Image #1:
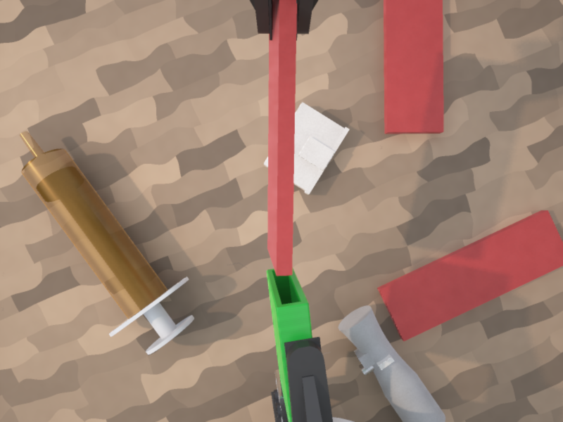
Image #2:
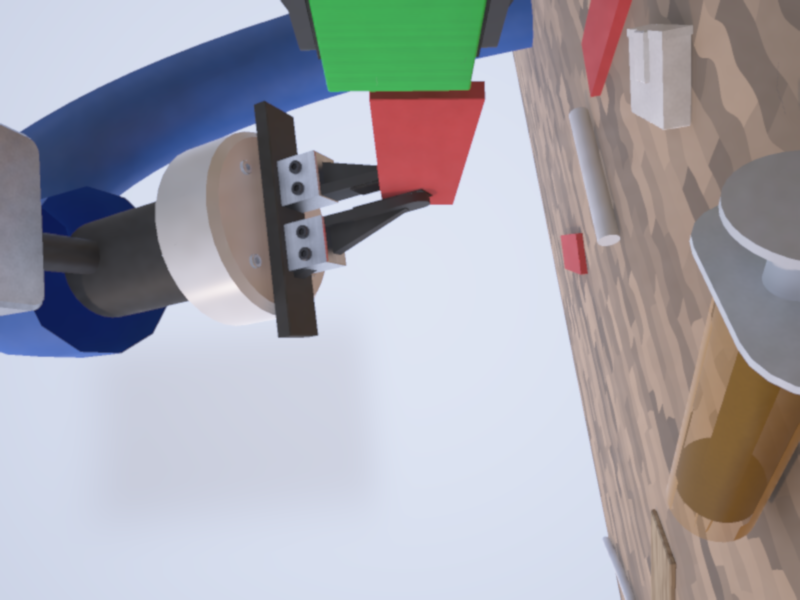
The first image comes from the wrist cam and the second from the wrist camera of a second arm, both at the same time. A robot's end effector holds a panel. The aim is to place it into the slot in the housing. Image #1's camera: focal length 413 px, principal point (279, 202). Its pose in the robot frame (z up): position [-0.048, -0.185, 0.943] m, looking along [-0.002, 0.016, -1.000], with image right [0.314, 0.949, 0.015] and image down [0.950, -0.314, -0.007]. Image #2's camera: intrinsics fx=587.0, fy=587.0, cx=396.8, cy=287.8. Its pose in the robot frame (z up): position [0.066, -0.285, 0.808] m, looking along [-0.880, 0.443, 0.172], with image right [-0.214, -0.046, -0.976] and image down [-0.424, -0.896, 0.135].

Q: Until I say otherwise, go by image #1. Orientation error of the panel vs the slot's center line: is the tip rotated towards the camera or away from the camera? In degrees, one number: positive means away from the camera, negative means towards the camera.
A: -1
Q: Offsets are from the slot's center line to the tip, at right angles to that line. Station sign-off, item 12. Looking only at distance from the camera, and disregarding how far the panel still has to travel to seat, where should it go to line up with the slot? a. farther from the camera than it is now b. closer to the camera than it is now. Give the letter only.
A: b
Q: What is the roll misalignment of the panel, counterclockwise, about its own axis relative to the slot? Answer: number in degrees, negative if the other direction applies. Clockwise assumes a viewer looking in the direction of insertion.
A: 0
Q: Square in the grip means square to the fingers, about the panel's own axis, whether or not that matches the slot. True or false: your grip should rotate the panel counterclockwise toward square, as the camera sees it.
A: False
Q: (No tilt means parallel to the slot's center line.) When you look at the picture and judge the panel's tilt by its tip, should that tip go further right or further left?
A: The tip should go further right.
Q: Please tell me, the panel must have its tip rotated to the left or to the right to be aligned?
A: To the right.
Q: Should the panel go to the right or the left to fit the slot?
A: It should go to the right.
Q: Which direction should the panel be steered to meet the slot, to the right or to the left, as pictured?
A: It should be steered to the right.
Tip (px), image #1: (278, 261)
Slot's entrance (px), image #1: (285, 284)
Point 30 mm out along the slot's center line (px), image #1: (272, 182)
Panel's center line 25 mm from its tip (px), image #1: (279, 179)
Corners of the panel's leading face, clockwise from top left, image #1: (267, 249), (280, 249), (292, 275), (276, 276)
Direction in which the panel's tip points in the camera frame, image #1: [-0.01, 0.98, 0.17]
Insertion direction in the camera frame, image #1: [0.11, 0.98, 0.19]
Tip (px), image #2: (427, 90)
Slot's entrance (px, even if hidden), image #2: (398, 74)
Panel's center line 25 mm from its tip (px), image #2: (423, 134)
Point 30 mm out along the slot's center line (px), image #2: (399, 144)
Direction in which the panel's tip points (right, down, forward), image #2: [-0.01, -0.14, -0.99]
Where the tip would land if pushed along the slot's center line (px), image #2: (428, 76)
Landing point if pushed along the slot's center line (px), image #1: (280, 277)
